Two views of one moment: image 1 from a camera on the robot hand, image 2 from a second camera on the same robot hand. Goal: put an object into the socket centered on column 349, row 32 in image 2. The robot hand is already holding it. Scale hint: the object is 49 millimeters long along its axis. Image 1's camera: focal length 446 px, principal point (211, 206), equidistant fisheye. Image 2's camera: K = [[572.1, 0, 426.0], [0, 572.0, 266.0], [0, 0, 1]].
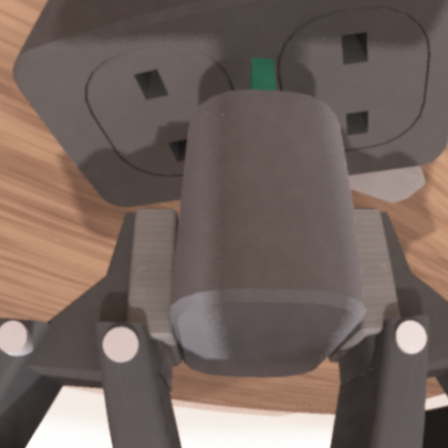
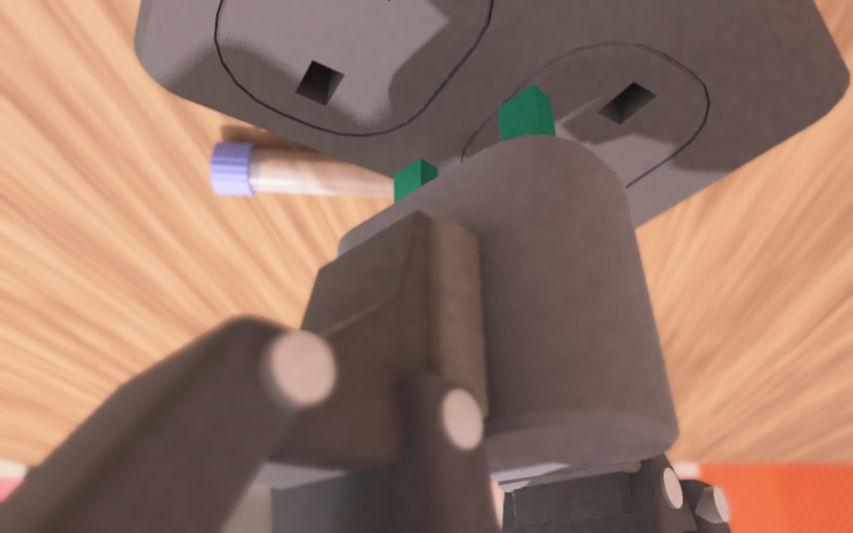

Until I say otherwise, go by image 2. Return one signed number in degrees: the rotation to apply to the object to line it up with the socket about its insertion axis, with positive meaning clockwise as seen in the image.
-15
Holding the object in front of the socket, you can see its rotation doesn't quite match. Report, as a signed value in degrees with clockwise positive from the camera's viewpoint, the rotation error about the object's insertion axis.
+15 degrees
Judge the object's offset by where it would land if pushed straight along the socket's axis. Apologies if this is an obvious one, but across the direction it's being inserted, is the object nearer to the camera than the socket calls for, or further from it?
further
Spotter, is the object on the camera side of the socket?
No
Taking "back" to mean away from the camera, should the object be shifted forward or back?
forward
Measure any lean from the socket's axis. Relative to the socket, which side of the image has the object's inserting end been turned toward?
Left
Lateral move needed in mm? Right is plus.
-17.8 mm
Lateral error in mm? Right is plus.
17.8 mm
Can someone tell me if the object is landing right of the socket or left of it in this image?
It's landing right of it.
